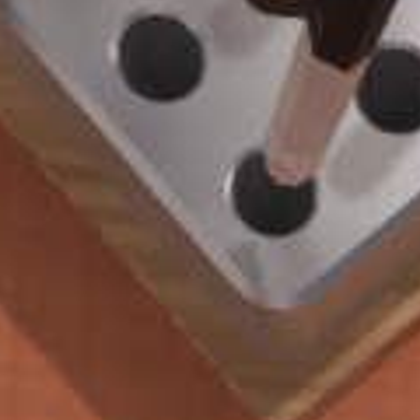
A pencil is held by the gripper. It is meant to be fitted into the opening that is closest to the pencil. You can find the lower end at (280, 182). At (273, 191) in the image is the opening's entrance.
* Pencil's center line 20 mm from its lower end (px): (305, 120)
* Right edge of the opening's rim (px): (315, 190)
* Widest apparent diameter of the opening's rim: 88 px
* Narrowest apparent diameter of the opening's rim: 82 px
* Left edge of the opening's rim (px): (230, 192)
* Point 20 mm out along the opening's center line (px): (267, 129)
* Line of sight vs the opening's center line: 20°
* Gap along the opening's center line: 9.5 mm
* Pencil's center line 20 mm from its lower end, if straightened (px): (275, 115)
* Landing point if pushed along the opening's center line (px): (282, 209)
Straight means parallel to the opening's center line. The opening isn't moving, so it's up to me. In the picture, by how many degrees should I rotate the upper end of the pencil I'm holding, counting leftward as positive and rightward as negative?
10°
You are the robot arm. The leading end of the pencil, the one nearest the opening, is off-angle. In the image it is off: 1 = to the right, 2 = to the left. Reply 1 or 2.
2
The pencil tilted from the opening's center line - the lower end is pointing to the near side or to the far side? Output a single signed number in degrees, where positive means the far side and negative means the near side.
1
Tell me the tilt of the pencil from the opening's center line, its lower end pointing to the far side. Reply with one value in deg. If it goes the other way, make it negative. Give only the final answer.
1
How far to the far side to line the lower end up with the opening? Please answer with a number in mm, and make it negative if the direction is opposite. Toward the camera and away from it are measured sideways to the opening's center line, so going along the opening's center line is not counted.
2.4
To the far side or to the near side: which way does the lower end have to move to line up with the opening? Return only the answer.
Far side
